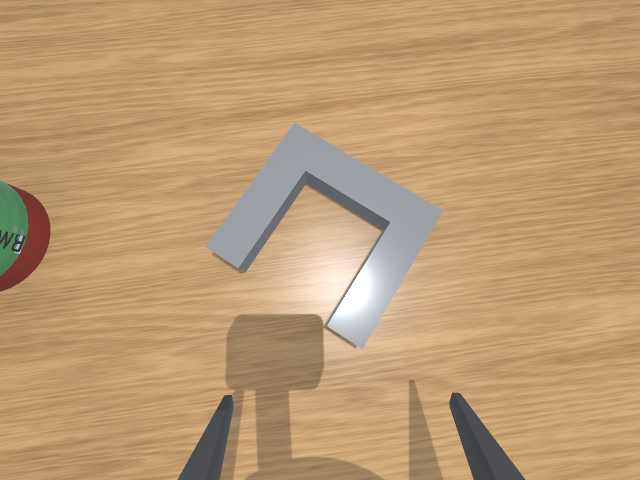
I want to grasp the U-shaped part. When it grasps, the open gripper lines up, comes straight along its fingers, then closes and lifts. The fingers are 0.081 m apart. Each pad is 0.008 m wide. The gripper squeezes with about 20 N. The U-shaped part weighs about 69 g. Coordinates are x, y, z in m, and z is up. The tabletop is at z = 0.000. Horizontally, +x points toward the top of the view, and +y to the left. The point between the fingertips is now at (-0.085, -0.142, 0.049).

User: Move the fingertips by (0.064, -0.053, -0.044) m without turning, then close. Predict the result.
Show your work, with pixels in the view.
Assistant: Open fingertips: (357, 250) and (506, 250)
Their height above the table: 0.005 m
Way in: a finger hits the U-shaped part at (357, 275).
Answer: A finger hits the U-shaped part on the way in.
